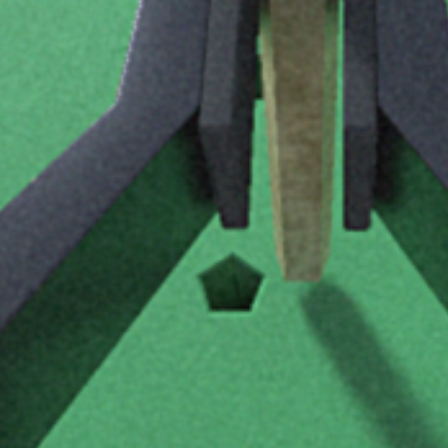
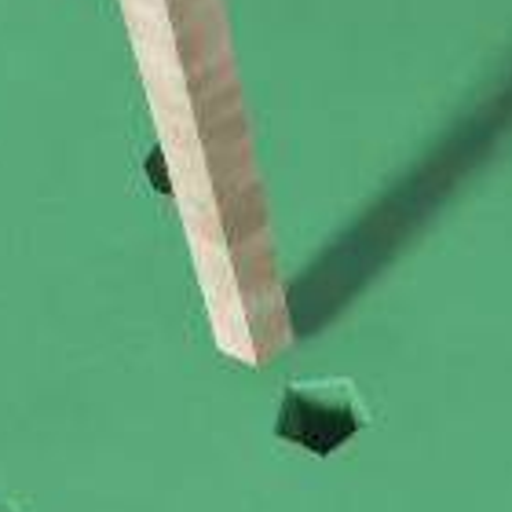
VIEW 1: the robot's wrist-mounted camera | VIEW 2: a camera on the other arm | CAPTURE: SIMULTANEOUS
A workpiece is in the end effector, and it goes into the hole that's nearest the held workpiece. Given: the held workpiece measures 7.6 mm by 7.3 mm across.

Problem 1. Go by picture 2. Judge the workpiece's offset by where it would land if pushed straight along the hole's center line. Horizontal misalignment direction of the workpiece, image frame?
left
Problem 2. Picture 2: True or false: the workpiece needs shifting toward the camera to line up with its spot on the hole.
True
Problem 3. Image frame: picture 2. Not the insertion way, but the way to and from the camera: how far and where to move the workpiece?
9.4 mm closer to the camera
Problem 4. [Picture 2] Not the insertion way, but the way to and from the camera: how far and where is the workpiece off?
9.4 mm too far from the camera
